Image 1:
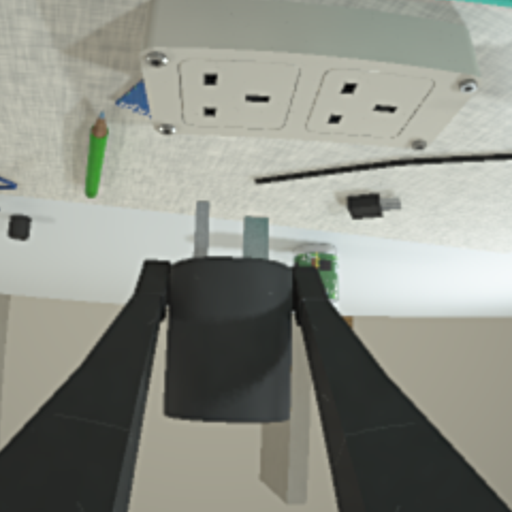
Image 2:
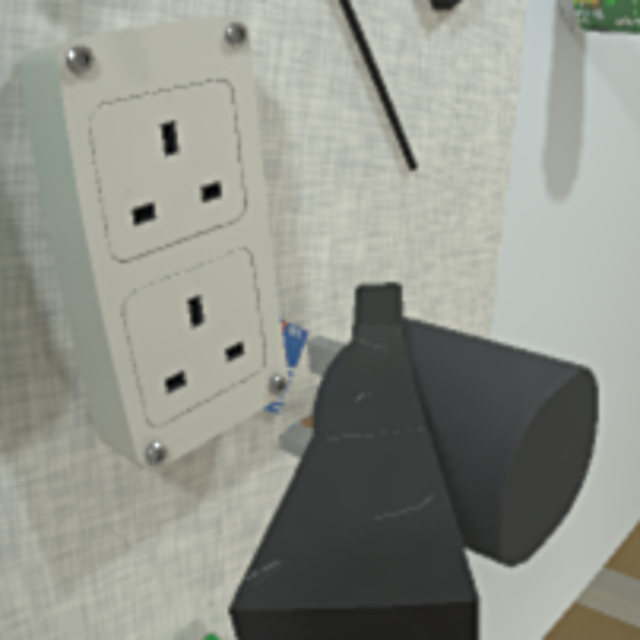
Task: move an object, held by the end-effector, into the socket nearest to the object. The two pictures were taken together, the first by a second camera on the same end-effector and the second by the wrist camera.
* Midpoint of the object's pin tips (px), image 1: [232, 216]
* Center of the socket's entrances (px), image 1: [236, 97]
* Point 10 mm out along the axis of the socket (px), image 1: [236, 121]
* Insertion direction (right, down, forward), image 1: [0.04, -0.96, 0.28]
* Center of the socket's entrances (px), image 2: [200, 336]
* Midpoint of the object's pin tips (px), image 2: [316, 381]
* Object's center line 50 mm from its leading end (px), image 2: [497, 447]
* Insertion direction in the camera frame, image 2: [-0.78, -0.23, 0.58]
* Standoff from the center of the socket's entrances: 0.045 m
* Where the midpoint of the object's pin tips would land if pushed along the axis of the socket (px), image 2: [200, 337]
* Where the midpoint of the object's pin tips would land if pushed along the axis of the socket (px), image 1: [235, 97]
